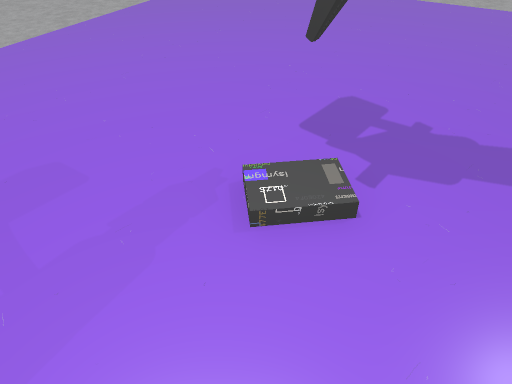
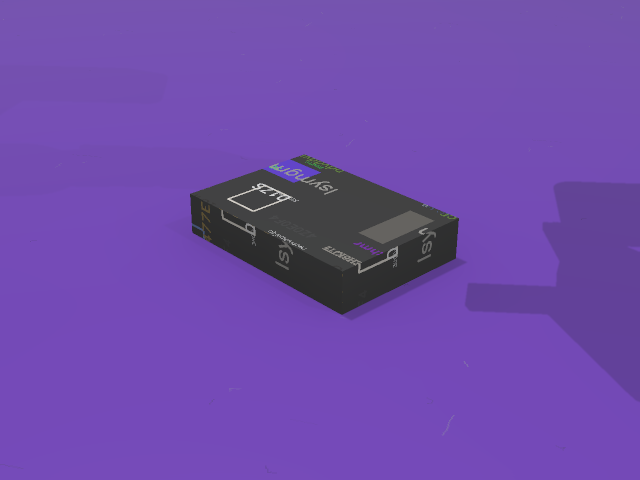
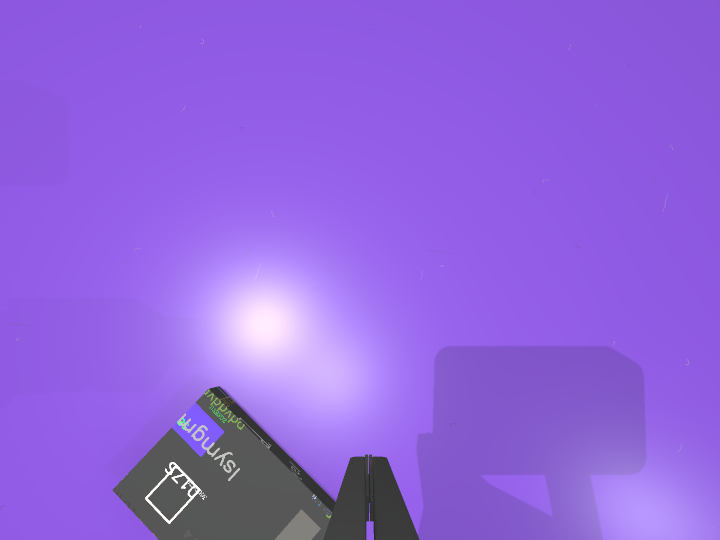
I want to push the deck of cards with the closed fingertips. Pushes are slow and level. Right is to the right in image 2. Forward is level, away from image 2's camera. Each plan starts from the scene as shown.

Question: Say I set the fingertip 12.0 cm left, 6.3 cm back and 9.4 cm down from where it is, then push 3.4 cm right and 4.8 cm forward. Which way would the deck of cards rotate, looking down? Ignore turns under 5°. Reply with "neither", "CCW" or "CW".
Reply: CW

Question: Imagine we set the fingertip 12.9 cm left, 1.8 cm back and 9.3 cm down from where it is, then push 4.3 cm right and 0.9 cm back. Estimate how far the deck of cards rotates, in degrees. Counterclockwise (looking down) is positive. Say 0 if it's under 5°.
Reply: 0

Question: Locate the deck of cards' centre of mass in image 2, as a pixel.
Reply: [321, 225]

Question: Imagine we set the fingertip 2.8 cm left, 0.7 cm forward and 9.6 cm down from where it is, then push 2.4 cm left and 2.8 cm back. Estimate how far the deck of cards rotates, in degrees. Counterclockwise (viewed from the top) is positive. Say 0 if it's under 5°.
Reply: 0

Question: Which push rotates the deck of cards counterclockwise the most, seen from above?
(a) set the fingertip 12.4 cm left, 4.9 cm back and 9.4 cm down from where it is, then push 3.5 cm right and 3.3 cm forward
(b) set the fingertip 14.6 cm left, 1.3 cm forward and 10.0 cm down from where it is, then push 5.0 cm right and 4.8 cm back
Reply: (b)

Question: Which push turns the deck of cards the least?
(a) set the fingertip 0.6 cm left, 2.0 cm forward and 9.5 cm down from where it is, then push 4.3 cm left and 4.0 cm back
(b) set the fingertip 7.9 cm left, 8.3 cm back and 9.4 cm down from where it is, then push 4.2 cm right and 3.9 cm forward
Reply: (a)

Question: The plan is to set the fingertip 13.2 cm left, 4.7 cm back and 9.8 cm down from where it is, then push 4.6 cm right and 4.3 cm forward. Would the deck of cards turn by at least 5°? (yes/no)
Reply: yes

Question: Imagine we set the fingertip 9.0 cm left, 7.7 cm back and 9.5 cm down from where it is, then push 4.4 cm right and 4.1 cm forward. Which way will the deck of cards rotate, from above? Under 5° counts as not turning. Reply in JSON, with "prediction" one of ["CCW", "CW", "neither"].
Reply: {"prediction": "CCW"}

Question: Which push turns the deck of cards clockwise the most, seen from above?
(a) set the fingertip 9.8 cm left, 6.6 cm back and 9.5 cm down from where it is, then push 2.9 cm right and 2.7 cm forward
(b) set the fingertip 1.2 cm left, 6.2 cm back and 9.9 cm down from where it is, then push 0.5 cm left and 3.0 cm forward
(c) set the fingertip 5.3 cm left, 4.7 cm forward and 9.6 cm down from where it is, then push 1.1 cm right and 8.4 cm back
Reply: (c)
